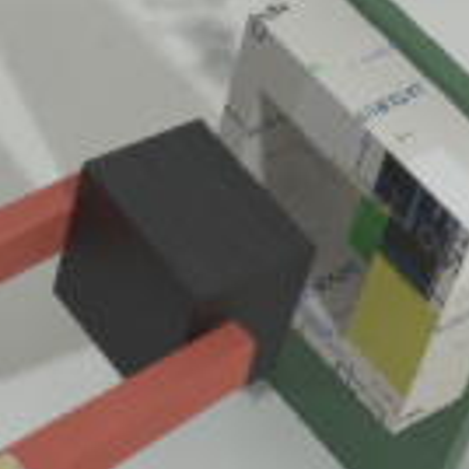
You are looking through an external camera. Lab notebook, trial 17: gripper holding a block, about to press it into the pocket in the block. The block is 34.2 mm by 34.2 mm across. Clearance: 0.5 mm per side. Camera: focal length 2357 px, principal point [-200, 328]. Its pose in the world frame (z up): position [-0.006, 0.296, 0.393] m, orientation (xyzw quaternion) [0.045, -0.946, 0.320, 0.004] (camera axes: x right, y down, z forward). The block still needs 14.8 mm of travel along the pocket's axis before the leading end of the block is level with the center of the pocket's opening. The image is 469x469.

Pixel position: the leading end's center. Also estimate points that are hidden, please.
[237, 247]
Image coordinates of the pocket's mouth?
[301, 216]
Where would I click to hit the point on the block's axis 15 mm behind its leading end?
[168, 275]
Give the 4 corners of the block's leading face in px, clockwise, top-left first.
[200, 117], [318, 248], [273, 374], [163, 245]
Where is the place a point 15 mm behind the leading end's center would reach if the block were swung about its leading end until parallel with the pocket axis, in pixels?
[169, 280]
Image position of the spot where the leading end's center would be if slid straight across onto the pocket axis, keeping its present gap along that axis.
[236, 248]
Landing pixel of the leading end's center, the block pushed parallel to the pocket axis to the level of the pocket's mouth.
[302, 215]
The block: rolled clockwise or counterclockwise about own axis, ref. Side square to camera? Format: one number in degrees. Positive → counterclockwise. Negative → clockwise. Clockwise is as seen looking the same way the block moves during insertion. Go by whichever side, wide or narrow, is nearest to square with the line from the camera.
32
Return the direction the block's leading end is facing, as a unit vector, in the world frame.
[-0.83, -0.56, -0.05]
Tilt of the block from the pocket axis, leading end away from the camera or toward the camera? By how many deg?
1° away
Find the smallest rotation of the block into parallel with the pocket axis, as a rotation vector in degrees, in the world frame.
[-2, 2, 2]
